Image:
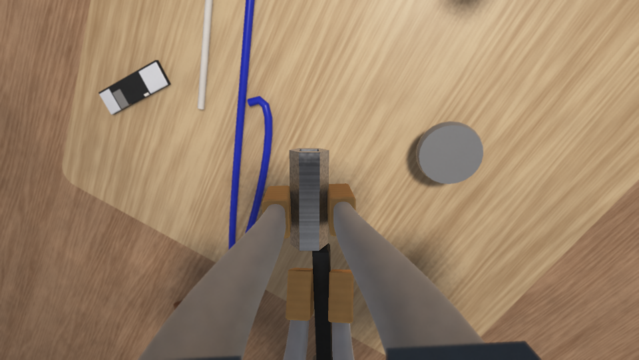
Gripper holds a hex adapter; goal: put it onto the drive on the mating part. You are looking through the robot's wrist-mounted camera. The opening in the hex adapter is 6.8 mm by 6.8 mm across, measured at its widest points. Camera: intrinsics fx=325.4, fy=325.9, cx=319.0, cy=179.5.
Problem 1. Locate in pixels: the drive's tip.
(321, 246)
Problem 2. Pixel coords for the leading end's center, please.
(309, 244)
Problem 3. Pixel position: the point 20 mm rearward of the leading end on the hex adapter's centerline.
(309, 192)
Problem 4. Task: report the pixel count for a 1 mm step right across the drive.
2.7
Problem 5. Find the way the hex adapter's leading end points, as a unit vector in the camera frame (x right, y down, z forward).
[-0.01, 0.98, 0.21]
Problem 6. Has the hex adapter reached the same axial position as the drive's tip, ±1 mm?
Yes
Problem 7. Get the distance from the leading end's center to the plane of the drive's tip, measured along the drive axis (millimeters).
0.7
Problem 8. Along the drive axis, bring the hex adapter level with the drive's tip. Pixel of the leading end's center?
(309, 246)
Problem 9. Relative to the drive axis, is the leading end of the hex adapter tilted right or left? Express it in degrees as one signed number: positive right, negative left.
-2
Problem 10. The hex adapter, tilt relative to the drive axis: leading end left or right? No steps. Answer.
Left
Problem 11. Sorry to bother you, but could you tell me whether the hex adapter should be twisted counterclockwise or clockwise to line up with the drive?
Clockwise
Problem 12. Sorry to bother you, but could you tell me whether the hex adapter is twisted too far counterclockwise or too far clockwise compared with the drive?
Counterclockwise
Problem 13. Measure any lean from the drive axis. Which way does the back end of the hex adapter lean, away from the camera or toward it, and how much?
Away from the camera, 5 degrees.
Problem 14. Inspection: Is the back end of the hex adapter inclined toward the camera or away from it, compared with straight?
The back end is inclined 5° away from the camera.
